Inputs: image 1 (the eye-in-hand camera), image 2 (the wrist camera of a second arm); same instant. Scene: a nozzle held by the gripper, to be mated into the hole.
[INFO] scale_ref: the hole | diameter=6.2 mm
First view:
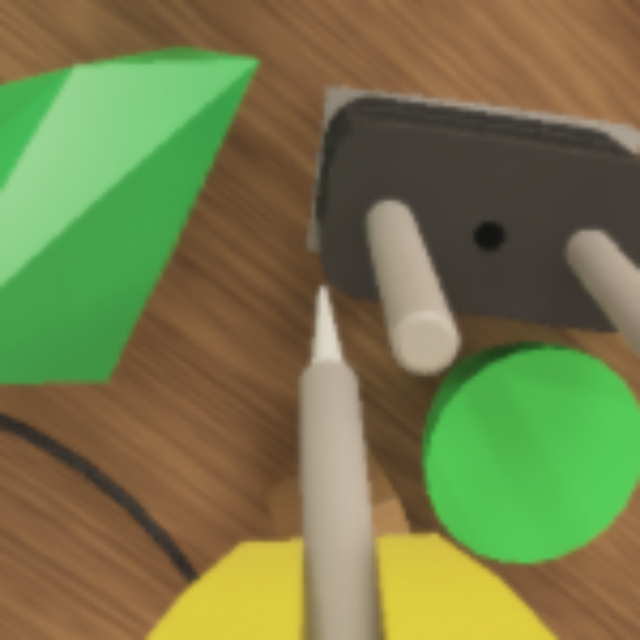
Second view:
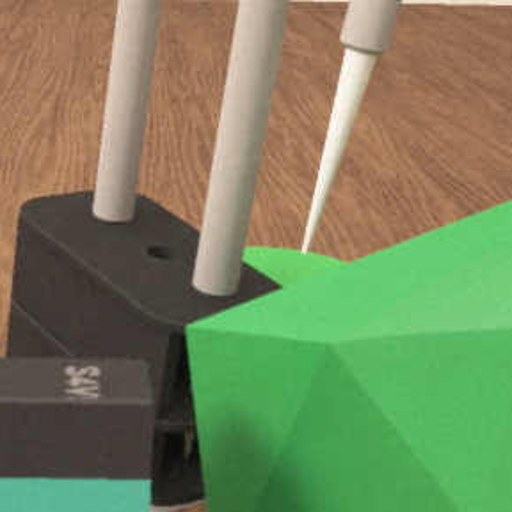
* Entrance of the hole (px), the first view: [489, 236]
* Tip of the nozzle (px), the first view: [322, 289]
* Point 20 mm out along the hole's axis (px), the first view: [504, 261]
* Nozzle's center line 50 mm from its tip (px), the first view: [330, 411]
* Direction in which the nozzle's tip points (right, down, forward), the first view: [-0.01, -0.53, 0.85]
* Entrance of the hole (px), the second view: [160, 252]
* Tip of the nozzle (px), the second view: [304, 253]
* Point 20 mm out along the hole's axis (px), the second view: [174, 163]
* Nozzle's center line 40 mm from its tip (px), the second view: [362, 50]
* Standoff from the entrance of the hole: 11.6 mm
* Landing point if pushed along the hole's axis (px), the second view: [293, 305]
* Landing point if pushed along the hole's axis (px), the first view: [321, 274]
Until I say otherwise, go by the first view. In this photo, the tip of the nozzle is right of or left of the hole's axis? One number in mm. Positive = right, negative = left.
-31.5
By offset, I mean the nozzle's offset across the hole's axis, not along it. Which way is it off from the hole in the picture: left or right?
Left
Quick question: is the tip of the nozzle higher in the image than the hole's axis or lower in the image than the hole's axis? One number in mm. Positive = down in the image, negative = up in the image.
7.6
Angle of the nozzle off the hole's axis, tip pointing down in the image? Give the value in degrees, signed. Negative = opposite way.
-7
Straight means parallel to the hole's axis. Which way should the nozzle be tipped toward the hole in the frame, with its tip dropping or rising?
dropping
